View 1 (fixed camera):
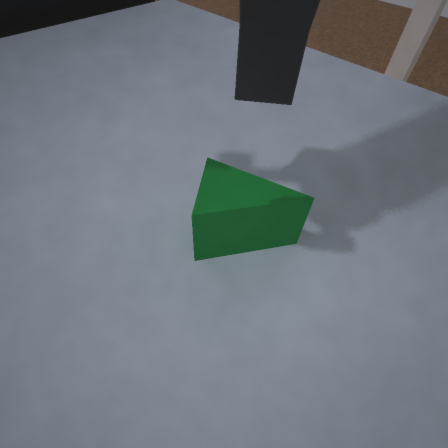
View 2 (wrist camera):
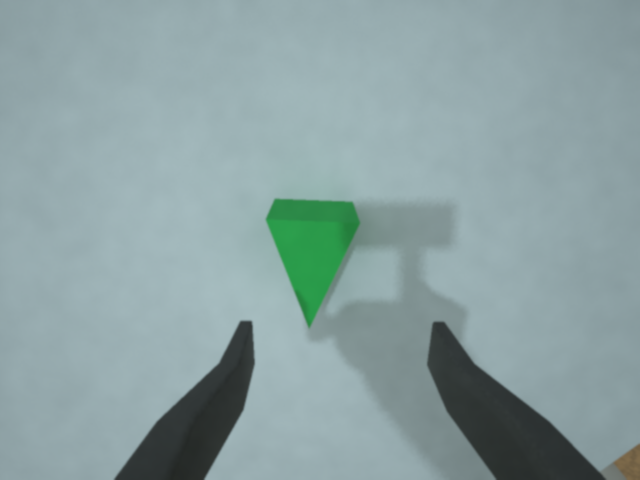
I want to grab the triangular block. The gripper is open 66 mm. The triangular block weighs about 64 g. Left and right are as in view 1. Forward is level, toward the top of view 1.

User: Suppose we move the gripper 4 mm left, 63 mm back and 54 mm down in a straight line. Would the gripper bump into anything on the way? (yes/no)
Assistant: no
